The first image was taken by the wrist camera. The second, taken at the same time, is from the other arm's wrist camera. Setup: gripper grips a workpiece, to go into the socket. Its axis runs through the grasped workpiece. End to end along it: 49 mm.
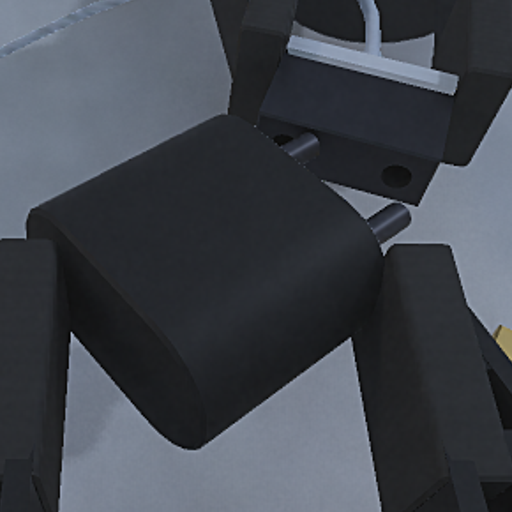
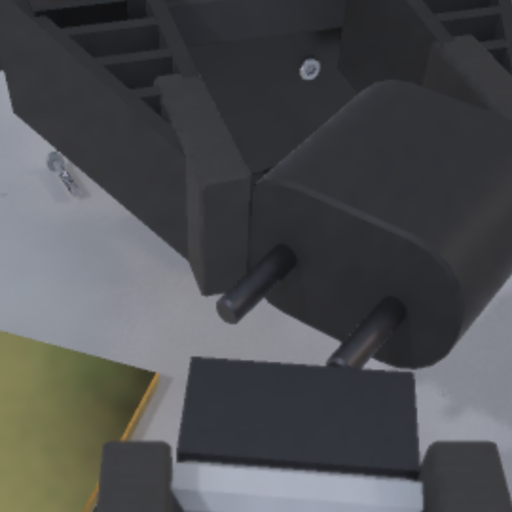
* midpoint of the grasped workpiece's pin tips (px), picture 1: (355, 177)
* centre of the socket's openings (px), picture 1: (339, 161)
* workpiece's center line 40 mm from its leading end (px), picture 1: (156, 299)
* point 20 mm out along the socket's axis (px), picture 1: (311, 248)
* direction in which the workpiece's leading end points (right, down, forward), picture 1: [0.78, -0.50, 0.37]
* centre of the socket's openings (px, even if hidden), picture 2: (297, 389)
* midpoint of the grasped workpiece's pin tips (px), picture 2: (279, 342)
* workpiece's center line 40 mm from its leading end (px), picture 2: (418, 197)
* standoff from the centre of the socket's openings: 6 mm
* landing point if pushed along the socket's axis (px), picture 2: (277, 373)
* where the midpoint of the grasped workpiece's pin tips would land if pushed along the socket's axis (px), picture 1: (362, 152)
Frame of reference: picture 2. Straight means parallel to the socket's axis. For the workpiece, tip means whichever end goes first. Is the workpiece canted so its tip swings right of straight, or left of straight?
Left
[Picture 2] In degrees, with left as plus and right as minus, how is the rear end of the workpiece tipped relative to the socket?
-32°
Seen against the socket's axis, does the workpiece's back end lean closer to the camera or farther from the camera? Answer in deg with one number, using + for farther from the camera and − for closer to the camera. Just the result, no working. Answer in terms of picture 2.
0
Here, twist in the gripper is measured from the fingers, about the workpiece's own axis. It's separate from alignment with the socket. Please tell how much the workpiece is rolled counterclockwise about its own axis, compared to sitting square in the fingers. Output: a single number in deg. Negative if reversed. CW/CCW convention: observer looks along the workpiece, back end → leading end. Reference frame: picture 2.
-2
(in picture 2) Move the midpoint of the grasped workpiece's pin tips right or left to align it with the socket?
right
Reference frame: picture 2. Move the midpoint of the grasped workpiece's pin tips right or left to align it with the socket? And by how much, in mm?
right, 3 mm
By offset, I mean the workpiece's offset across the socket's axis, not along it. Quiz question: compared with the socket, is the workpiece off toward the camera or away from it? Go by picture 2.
Toward it
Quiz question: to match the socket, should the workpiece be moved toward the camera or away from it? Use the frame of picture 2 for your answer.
Away from it
